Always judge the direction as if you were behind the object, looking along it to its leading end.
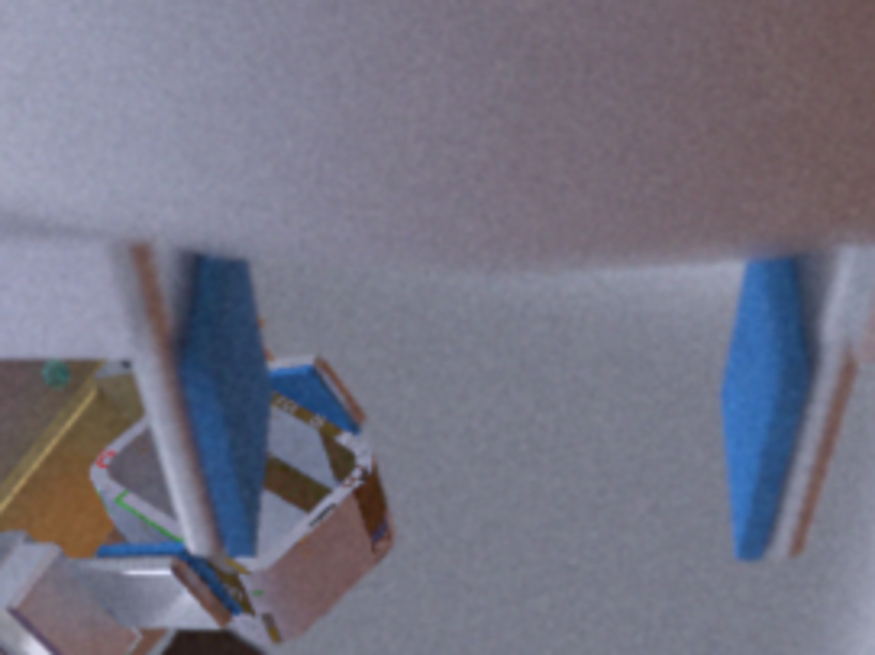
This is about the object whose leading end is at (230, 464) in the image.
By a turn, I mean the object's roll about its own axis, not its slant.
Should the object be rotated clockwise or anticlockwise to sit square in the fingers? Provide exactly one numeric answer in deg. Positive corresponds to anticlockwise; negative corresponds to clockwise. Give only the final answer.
-15
